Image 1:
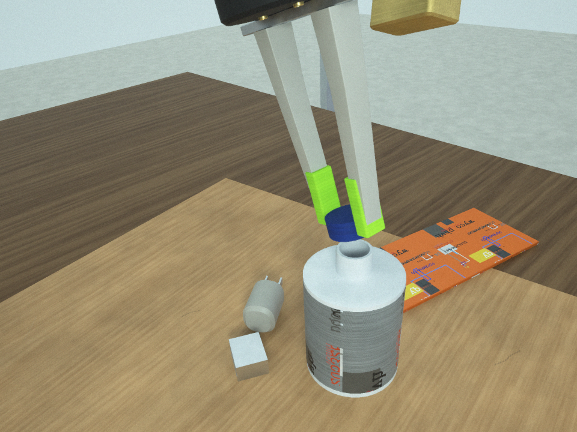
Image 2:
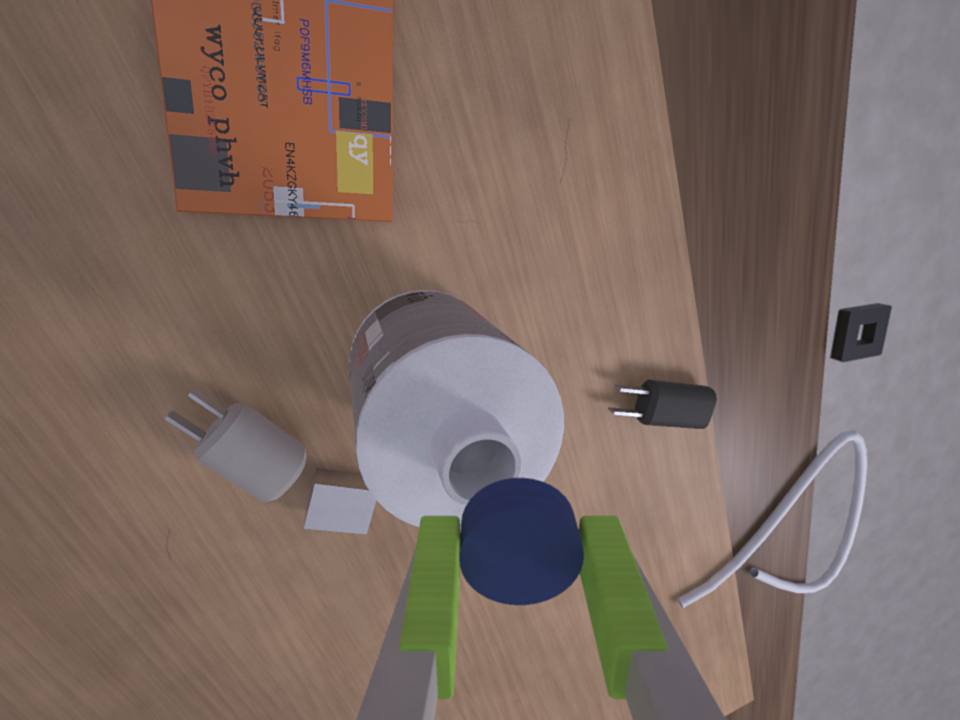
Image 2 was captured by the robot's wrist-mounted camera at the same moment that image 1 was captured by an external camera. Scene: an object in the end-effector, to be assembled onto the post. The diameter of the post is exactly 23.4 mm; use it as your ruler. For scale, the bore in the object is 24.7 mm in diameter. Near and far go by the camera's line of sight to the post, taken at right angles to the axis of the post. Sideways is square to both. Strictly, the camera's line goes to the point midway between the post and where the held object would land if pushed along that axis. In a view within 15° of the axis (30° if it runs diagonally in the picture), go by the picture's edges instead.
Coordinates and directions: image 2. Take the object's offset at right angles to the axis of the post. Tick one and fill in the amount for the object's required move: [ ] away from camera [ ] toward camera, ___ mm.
Toward camera, 7 mm
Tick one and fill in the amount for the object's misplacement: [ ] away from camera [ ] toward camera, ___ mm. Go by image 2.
Away from camera, 7 mm
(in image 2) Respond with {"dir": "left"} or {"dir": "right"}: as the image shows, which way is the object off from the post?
{"dir": "right"}
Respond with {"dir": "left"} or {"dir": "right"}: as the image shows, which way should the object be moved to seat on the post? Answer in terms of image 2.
{"dir": "left"}
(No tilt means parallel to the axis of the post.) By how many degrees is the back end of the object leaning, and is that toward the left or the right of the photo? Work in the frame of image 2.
16°, toward the left.
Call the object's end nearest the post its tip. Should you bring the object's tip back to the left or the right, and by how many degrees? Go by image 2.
The left, 16°
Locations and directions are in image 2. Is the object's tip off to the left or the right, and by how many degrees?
The right, 16°
